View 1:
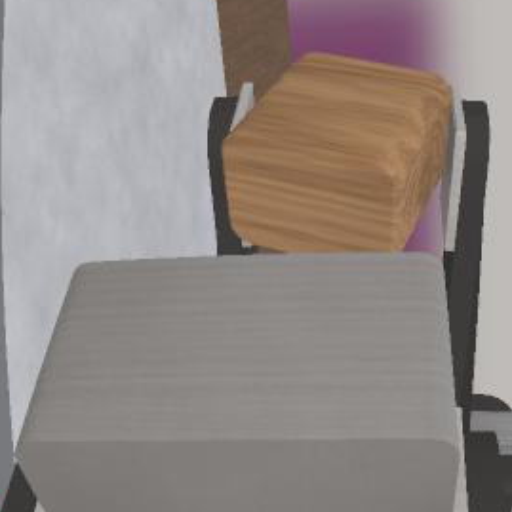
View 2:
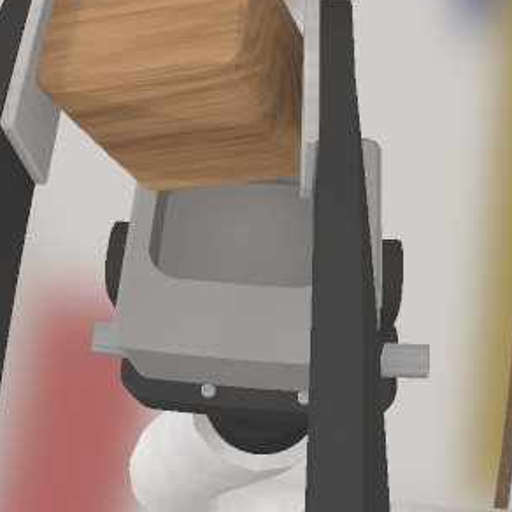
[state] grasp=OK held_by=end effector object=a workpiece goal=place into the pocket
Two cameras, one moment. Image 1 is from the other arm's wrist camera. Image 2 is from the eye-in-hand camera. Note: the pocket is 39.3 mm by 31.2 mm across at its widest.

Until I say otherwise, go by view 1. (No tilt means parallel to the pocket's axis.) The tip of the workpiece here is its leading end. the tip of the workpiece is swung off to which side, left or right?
left
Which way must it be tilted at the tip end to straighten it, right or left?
right
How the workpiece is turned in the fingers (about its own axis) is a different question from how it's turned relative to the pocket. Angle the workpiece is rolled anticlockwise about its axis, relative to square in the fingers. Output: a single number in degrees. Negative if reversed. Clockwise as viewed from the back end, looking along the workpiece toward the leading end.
0
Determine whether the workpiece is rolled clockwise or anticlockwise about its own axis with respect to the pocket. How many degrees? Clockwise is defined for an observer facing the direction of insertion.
2° anticlockwise
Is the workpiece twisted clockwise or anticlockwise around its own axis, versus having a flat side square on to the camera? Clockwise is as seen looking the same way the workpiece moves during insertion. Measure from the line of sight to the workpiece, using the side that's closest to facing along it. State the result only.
clockwise
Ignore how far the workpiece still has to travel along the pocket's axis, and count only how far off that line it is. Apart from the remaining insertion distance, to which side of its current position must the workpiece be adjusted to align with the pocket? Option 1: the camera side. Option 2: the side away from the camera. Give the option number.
2
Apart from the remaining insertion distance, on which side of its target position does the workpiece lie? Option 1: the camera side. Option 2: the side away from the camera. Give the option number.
1
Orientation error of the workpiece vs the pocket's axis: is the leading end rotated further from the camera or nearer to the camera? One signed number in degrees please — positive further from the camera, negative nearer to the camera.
+3
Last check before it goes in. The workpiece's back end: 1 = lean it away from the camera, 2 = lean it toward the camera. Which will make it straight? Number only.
1
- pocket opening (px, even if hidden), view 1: (283, 356)
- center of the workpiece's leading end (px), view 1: (307, 206)
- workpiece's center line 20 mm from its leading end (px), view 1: (345, 152)
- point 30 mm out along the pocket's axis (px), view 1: (294, 241)
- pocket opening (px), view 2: (242, 217)
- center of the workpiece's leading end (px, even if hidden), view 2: (228, 122)
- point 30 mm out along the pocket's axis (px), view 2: (238, 157)
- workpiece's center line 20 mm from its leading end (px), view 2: (183, 64)
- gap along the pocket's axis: 34.0 mm
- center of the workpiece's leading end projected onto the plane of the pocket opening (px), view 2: (234, 195)
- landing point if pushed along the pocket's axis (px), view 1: (296, 333)
